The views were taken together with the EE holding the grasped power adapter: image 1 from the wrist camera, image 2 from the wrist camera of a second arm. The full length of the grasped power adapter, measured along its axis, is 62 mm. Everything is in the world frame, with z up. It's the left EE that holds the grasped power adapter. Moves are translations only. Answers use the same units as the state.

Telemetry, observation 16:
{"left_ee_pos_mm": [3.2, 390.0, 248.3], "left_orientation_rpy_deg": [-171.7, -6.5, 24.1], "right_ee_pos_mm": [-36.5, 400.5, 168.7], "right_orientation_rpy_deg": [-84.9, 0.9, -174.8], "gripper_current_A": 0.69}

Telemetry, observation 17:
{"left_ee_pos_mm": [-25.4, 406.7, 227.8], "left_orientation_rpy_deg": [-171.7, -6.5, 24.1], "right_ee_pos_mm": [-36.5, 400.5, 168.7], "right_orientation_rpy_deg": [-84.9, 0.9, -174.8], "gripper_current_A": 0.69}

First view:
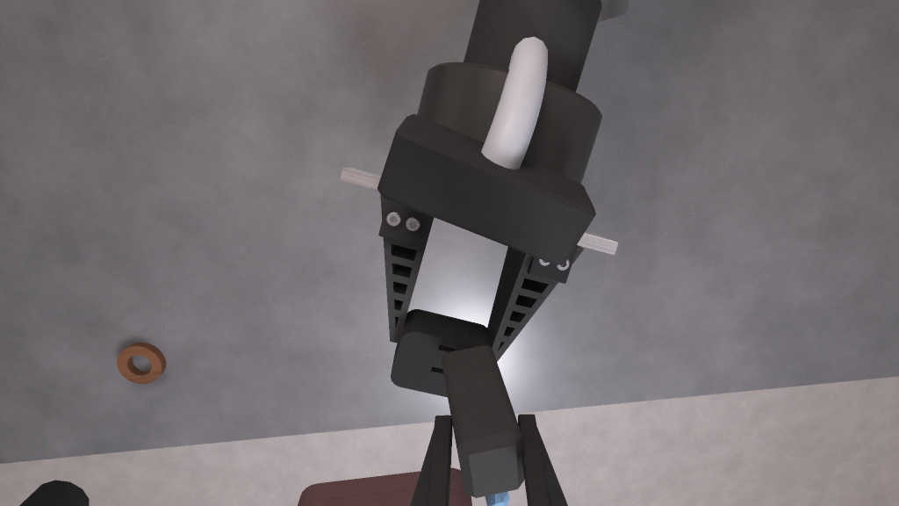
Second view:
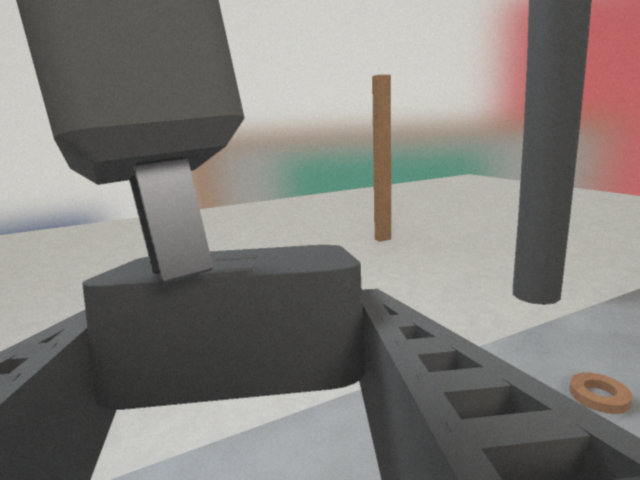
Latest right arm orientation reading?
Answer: [-84.9, 0.9, -174.8]
